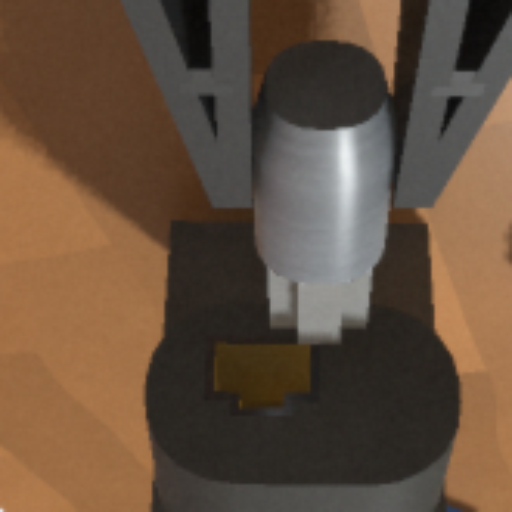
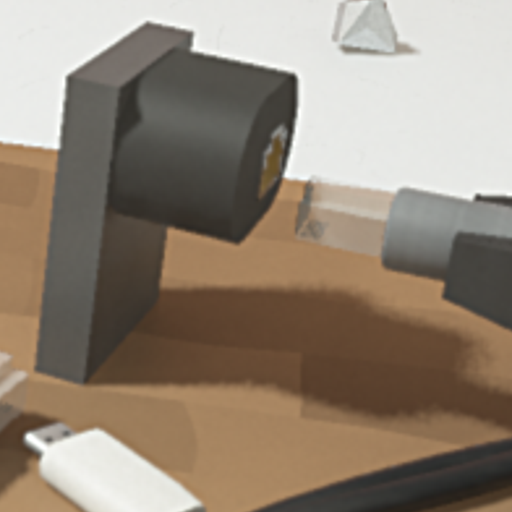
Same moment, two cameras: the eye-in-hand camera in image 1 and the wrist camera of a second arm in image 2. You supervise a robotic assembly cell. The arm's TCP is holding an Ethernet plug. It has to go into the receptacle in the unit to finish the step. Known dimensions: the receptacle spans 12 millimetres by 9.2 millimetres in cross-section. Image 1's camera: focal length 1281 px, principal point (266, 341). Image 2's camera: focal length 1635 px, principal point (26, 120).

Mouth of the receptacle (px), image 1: (262, 368)
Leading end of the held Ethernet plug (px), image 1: (317, 305)
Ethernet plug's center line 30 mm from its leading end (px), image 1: (323, 150)
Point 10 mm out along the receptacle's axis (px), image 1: (262, 325)
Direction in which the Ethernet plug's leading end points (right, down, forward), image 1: [0.02, 0.50, 0.87]
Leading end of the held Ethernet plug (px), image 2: (304, 209)
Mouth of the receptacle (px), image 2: (272, 164)
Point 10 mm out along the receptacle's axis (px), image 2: (327, 177)
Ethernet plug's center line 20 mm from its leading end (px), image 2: (420, 233)
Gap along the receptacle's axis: 8.2 mm
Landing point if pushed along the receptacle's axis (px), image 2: (258, 198)
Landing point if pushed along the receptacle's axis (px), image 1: (315, 341)

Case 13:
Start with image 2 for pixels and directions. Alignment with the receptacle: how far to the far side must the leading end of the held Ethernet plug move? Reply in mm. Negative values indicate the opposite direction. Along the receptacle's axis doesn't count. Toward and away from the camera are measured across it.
+4.7

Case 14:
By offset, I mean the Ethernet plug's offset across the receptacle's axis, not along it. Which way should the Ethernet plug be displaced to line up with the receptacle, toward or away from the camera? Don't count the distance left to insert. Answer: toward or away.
away

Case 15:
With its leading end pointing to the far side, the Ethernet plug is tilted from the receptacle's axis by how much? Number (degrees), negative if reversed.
0

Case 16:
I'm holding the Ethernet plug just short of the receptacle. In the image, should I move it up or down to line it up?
up

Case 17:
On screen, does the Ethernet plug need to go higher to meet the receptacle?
Yes

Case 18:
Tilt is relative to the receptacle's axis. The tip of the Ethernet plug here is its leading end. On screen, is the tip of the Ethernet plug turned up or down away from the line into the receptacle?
down

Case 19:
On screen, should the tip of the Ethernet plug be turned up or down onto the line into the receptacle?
up

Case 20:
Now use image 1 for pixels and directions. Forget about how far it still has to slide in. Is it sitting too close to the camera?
No

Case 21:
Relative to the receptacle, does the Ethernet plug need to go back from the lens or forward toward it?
Forward toward the lens, 4.2 mm.

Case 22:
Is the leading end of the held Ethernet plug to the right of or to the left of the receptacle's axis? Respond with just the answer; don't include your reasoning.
Right

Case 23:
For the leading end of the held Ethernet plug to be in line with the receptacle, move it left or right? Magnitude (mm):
Left, 6.6 mm
